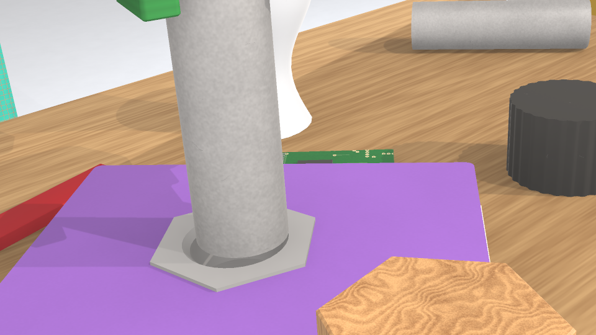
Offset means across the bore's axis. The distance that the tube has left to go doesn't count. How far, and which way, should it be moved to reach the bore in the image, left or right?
2.2 mm left

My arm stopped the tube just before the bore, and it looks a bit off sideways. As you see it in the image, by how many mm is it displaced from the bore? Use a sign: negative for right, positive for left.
-2.2 mm

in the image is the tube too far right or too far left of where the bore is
too far right
